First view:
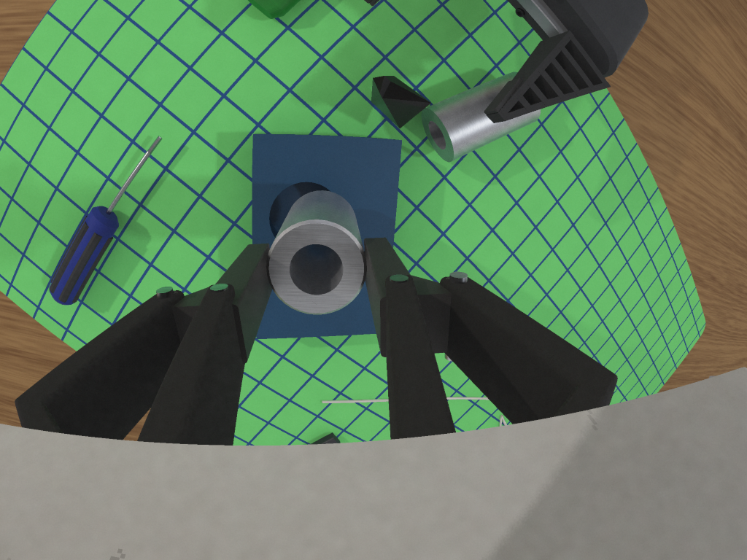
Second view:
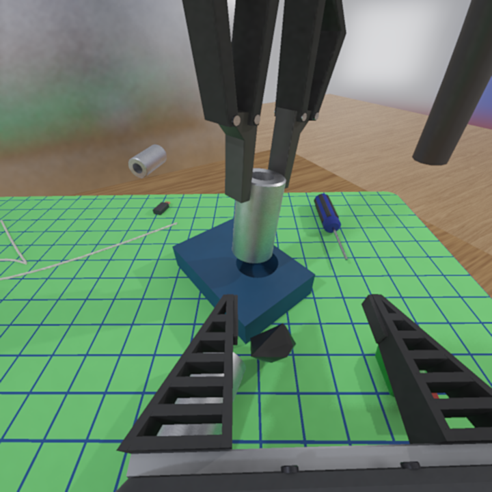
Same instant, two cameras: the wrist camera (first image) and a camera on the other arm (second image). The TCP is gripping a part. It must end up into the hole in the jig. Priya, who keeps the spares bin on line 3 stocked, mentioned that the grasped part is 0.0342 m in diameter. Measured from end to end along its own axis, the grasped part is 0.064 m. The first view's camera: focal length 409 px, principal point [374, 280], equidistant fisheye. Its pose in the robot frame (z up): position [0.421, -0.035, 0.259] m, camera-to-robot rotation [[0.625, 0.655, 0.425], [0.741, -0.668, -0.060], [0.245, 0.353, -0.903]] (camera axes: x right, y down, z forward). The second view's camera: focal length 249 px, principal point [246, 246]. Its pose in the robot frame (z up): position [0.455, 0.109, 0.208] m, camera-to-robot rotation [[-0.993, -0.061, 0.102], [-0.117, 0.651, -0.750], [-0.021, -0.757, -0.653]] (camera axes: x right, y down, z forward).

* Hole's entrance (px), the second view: [257, 262]
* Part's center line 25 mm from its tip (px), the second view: [255, 224]
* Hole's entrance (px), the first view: [305, 218]
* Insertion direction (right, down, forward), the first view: [-0.25, -0.35, 0.90]
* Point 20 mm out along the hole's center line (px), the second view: [257, 245]
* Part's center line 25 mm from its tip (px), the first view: [319, 238]
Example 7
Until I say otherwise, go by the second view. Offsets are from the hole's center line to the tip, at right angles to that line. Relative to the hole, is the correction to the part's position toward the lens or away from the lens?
Away from the lens
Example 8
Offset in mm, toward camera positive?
4.3 mm
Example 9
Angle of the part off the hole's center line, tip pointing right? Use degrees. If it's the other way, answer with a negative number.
-6
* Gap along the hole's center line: 18.0 mm
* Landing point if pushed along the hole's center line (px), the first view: [317, 217]
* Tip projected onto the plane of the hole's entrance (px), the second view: [252, 265]
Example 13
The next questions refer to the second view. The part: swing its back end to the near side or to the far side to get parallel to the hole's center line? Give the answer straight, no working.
Near side
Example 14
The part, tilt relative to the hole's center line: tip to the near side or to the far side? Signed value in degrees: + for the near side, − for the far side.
+6
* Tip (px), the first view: [321, 225]
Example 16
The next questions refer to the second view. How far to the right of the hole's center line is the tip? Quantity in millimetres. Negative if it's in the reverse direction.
-4.4
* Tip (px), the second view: [252, 250]
